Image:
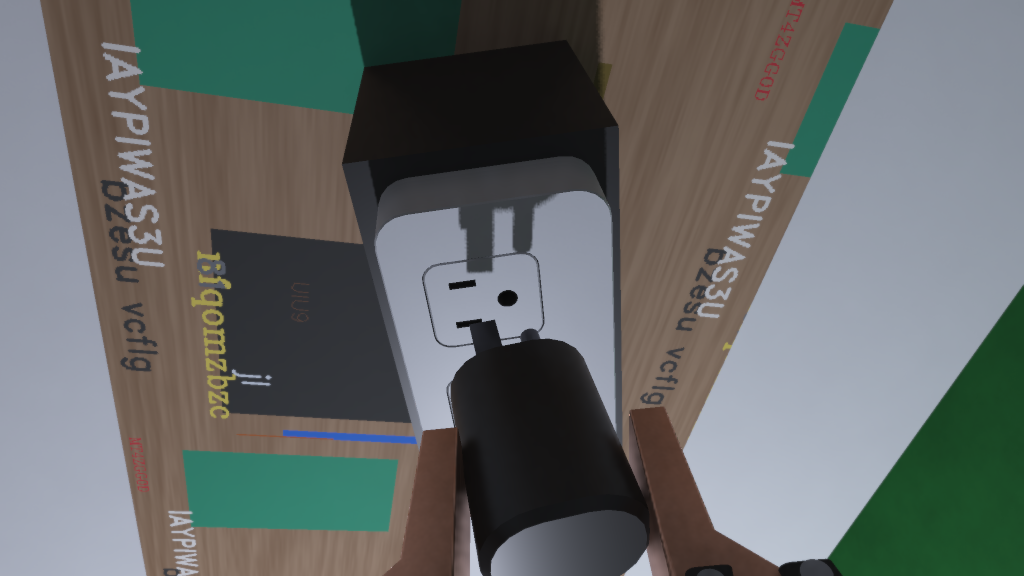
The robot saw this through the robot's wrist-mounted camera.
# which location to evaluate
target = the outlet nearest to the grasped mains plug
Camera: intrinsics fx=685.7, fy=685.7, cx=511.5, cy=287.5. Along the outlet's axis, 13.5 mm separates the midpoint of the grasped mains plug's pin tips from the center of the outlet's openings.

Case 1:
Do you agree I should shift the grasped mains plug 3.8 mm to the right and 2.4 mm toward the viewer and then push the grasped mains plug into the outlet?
No. That move goes the wrong way. Tilt the grasped mains plug's tail end 4.9° to the left, pivoting on its tip. Shift the grasped mains plug 3.8 mm to the left and 2.4 mm toward the viewer. Then slide it straight in.
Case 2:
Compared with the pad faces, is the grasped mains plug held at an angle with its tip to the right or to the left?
left
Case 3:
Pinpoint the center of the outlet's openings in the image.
(485, 301)
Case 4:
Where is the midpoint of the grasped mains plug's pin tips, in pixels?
(505, 339)
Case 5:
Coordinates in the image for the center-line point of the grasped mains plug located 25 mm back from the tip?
(526, 410)
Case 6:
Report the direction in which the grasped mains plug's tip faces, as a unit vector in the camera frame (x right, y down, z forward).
[-0.19, -0.55, 0.81]
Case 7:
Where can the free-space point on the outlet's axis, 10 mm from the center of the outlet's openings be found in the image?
(488, 325)
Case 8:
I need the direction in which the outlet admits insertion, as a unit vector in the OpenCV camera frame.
[-0.10, -0.57, 0.81]
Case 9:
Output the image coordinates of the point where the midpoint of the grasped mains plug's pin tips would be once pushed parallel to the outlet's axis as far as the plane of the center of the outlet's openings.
(500, 307)
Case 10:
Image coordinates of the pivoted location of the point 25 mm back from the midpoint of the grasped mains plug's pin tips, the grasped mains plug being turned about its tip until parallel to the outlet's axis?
(517, 412)
